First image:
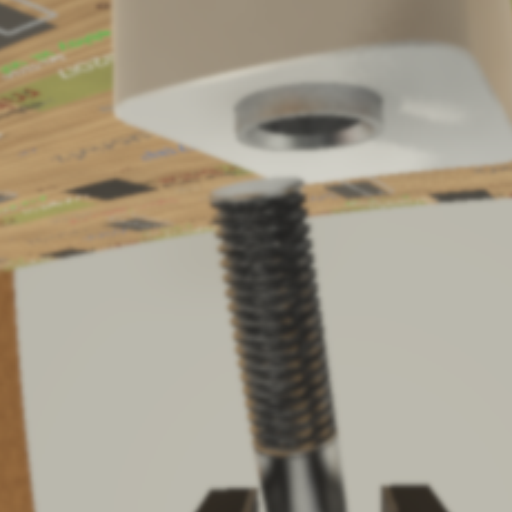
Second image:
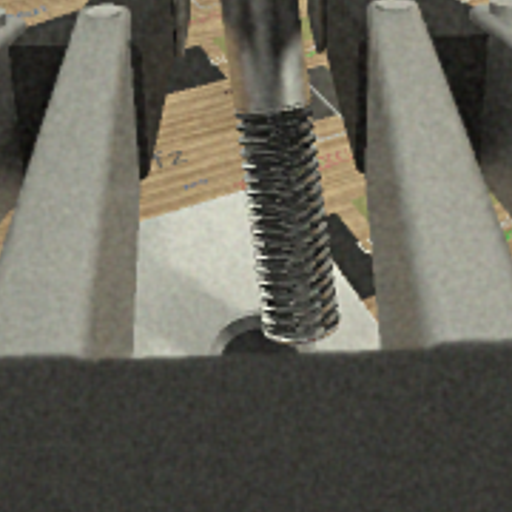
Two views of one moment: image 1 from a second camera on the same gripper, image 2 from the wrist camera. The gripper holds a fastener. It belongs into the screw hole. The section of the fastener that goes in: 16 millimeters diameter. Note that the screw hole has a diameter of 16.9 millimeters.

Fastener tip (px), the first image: (256, 185)
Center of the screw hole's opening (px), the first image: (309, 133)
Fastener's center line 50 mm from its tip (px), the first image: (298, 458)
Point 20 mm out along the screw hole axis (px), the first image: (316, 251)
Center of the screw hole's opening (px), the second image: (259, 353)
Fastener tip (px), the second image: (301, 326)
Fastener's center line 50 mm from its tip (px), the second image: (269, 80)
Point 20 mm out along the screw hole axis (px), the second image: (253, 278)
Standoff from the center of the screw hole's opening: 0.0089 m
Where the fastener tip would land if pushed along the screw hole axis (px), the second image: (303, 359)
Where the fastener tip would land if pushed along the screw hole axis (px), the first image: (253, 133)
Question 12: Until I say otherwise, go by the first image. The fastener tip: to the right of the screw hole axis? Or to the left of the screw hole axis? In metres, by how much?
Left, 0.0090 m
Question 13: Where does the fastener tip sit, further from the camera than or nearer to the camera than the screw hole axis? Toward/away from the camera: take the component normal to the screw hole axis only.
Nearer
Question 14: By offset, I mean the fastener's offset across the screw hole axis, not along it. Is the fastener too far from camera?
No
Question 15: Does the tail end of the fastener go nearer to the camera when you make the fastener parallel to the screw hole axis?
Yes
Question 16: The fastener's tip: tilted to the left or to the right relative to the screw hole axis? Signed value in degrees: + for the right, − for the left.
-5
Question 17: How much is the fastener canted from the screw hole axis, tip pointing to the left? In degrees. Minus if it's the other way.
5
